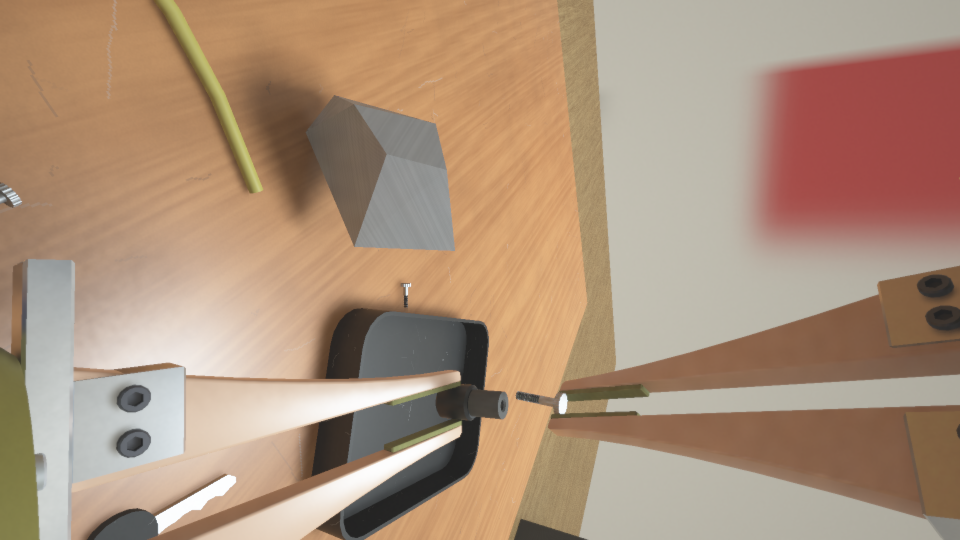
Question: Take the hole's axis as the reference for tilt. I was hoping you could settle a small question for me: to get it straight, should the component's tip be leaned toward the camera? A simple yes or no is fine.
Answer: Yes

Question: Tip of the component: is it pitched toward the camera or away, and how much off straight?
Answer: Away, 5.2°

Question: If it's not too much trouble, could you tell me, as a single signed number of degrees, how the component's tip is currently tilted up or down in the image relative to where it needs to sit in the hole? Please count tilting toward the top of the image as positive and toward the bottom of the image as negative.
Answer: +6.4°

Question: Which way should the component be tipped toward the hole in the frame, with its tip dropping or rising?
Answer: dropping

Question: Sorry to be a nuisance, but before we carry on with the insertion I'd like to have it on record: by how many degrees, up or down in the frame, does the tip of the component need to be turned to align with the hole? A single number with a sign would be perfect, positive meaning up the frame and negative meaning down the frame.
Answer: -6.4°

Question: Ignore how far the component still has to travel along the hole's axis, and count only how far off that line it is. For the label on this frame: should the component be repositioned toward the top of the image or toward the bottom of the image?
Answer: Bottom

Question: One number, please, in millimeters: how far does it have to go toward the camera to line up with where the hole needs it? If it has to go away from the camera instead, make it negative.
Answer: +2.4 mm

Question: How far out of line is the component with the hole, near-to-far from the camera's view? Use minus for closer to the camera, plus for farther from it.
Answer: +2.4 mm
